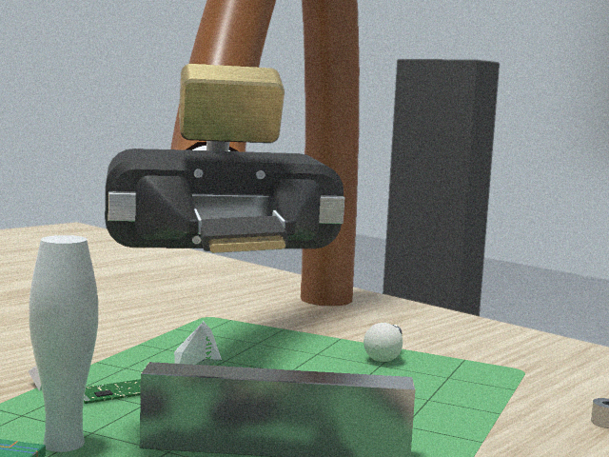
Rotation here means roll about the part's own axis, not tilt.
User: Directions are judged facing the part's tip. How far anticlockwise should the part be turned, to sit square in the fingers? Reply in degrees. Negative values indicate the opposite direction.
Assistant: -4
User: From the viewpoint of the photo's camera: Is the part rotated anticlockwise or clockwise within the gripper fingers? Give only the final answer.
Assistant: anticlockwise
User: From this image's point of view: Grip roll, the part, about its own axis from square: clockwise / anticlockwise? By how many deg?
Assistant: anticlockwise, 4 deg
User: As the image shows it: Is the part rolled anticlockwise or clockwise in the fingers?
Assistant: anticlockwise
